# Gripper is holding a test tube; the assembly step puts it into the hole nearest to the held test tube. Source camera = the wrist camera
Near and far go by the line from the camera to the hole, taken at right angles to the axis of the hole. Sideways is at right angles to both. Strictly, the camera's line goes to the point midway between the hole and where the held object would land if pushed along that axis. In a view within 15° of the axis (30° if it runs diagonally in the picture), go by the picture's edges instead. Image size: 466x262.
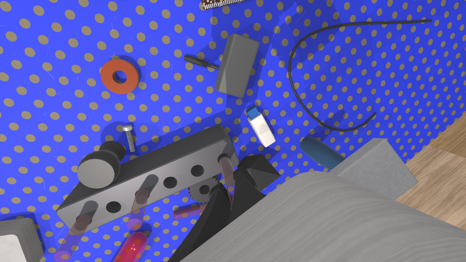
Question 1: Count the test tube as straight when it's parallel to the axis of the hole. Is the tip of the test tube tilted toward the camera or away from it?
away
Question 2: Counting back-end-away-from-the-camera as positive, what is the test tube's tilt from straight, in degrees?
-6 degrees
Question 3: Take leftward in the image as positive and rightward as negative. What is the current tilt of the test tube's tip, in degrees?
-2°
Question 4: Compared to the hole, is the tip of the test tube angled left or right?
Right.
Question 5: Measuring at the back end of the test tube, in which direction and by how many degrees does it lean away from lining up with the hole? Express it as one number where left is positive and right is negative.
+2°
